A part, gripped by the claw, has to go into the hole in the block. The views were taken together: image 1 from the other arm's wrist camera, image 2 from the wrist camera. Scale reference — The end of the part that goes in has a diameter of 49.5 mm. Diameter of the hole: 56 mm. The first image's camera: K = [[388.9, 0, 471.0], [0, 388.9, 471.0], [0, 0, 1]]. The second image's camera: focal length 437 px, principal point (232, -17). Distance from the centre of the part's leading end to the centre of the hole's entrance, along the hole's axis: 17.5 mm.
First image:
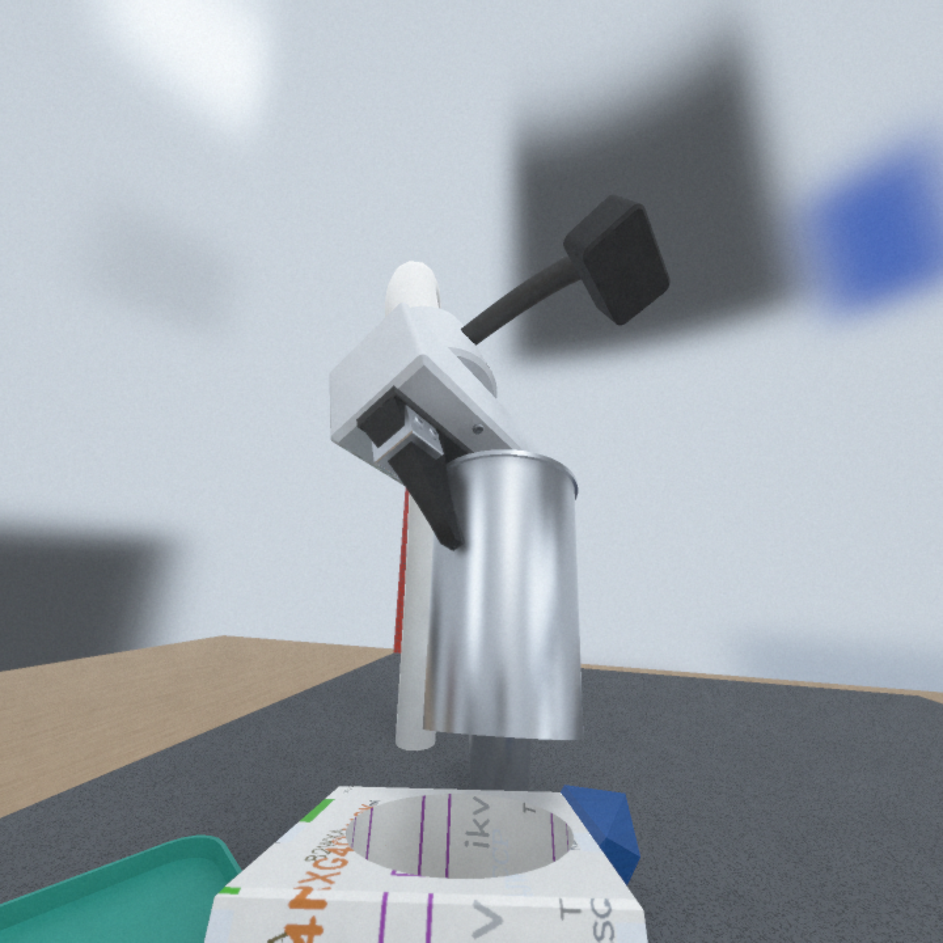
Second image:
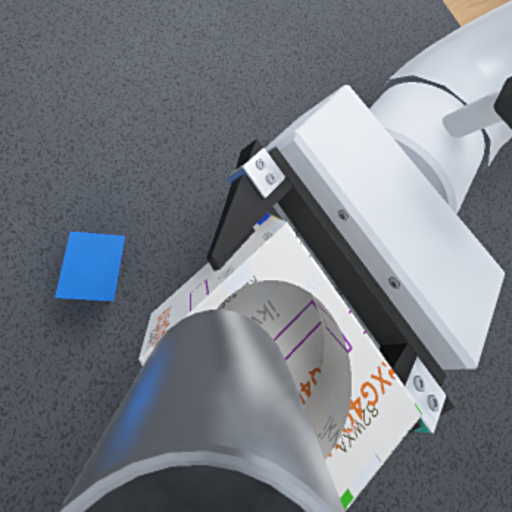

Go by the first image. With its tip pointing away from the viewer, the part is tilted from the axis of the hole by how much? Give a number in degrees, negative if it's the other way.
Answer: -5
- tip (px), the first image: (501, 733)

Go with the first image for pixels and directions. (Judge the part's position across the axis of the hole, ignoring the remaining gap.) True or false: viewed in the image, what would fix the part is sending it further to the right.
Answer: False
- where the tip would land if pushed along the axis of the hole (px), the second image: (213, 381)

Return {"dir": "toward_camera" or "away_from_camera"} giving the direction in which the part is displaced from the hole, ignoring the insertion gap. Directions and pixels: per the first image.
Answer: {"dir": "away_from_camera"}

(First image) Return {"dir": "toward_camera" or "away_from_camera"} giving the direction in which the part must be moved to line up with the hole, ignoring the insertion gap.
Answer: {"dir": "toward_camera"}
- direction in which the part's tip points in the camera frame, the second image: [0.00, 0.37, 0.93]
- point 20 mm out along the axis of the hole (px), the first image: (462, 731)
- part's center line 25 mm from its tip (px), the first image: (502, 646)
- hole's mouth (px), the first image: (460, 825)
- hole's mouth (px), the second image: (273, 375)
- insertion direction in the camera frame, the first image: [-0.02, 0.89, -0.45]
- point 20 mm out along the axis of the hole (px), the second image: (284, 402)
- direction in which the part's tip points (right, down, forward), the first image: [-0.05, 0.84, -0.53]
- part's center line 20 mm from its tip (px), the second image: (212, 446)
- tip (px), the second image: (215, 406)
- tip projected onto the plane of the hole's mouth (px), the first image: (502, 805)

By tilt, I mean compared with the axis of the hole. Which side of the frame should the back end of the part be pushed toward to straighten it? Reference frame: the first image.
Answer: Left

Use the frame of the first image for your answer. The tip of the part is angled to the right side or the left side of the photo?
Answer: It is angled to the left side.
